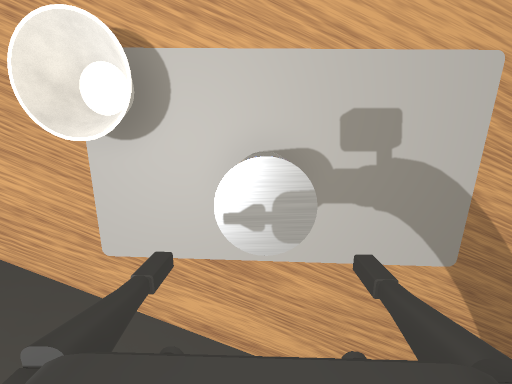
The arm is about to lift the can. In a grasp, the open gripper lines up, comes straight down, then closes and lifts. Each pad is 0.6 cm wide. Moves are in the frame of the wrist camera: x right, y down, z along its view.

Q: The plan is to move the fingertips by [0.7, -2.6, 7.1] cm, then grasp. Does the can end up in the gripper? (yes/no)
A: yes
